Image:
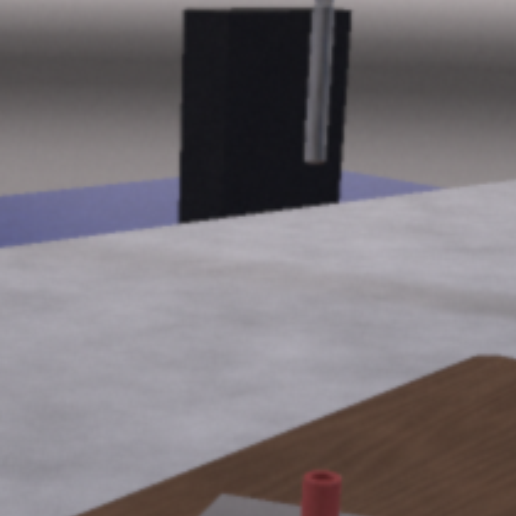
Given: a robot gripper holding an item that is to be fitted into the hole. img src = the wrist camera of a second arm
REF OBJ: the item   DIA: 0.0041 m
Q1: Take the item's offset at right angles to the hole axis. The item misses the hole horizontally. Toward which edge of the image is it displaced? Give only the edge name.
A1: left
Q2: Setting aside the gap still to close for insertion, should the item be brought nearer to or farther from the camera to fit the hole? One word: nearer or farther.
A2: farther
